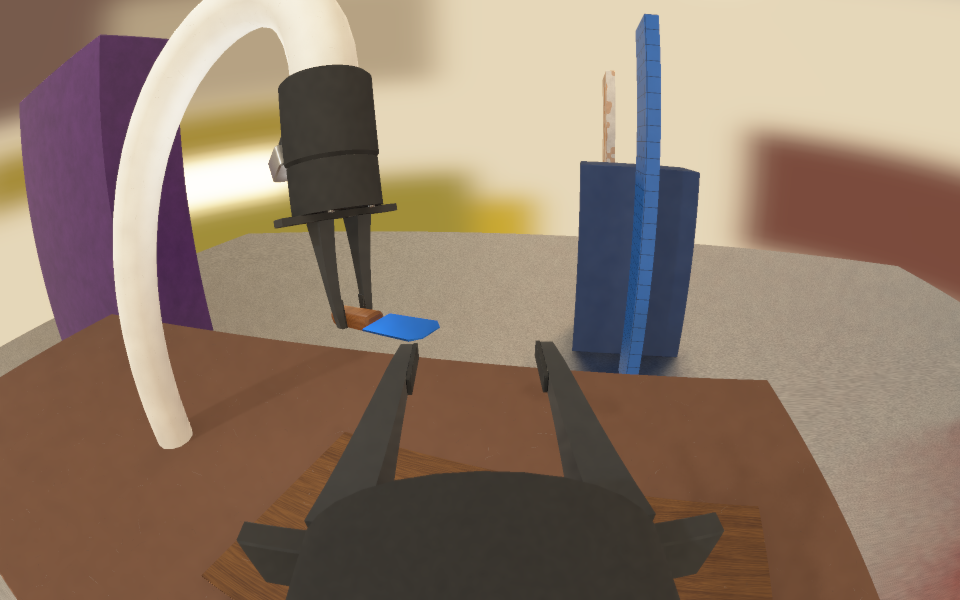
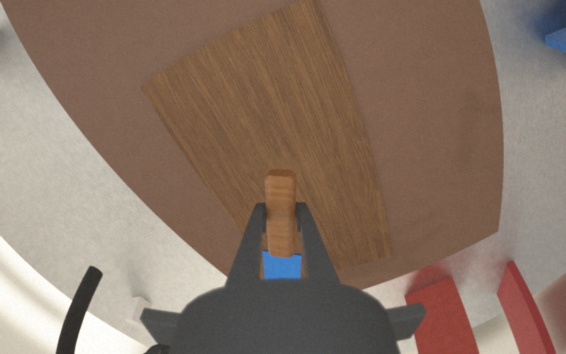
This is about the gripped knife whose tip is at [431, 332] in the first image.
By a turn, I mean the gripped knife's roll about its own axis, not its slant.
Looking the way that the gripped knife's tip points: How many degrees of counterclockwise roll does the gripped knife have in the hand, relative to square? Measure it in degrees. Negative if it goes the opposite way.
-11.5
